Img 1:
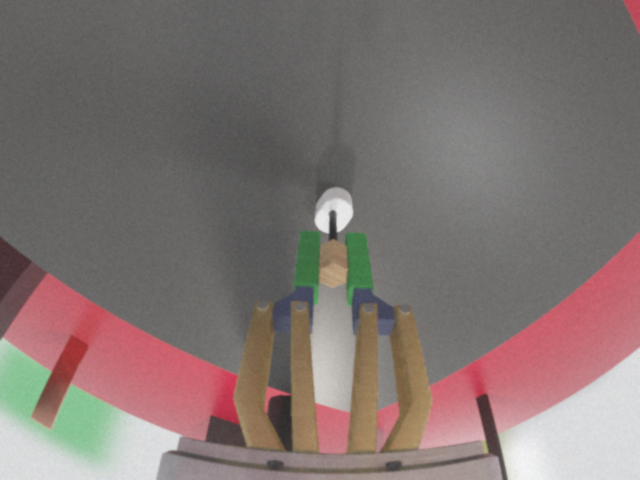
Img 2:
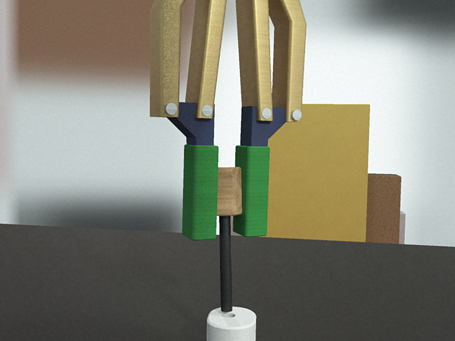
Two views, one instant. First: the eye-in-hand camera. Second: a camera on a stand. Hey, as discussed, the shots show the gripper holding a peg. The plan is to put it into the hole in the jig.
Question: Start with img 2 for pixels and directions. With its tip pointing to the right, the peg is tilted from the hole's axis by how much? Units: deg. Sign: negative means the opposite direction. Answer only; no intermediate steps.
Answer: 2
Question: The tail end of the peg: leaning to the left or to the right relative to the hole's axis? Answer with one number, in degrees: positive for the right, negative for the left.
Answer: -2
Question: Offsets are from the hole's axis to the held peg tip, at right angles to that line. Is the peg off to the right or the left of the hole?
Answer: It's off to the left.
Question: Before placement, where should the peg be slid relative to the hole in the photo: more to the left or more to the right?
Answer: It should be slid more to the right.
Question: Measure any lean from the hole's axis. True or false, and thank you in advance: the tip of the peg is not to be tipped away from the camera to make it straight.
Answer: False
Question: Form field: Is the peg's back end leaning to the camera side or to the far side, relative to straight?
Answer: The back end leans 4° to the far side.
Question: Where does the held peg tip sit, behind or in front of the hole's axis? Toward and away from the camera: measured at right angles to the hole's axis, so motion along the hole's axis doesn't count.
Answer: behind
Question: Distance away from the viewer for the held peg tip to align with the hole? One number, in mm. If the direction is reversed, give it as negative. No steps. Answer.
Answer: -1.5
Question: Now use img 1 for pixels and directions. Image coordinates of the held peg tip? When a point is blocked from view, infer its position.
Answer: [332, 213]
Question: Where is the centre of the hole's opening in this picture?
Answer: [332, 214]
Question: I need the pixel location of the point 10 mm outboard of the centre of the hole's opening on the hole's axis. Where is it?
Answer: [332, 223]
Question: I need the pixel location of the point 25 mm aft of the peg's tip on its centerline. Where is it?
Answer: [333, 234]
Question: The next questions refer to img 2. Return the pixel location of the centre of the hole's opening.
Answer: [228, 315]
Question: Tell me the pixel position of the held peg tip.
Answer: [226, 310]
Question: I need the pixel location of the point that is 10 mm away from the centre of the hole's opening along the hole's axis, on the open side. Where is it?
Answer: [228, 292]
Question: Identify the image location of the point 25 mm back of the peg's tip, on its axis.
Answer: [225, 252]
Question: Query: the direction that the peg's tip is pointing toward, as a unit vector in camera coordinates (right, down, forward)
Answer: [0.02, 1.00, -0.01]
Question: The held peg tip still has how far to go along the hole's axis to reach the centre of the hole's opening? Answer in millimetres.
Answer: 1.5 mm
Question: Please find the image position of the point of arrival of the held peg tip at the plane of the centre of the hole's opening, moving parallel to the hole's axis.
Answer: [226, 313]
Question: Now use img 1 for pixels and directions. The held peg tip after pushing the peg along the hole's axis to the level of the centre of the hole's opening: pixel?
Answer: [332, 212]
